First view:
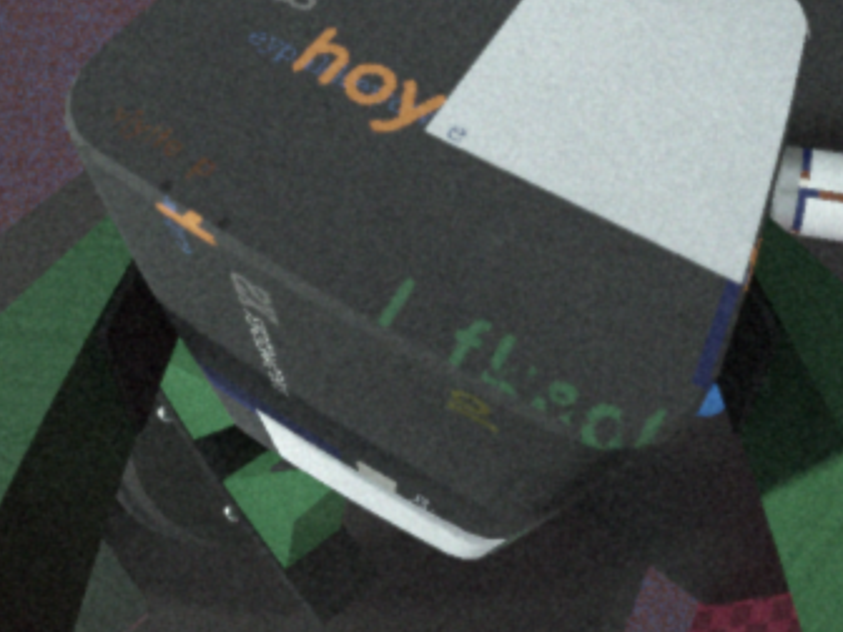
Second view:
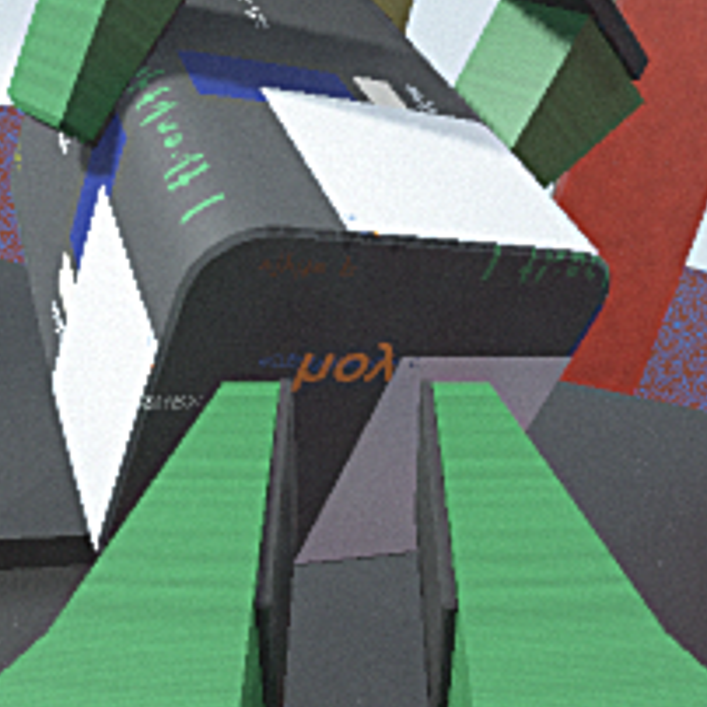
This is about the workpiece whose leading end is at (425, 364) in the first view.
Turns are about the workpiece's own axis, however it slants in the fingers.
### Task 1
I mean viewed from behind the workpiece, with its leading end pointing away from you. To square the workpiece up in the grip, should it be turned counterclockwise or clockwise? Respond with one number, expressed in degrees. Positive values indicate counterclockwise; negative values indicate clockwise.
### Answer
29
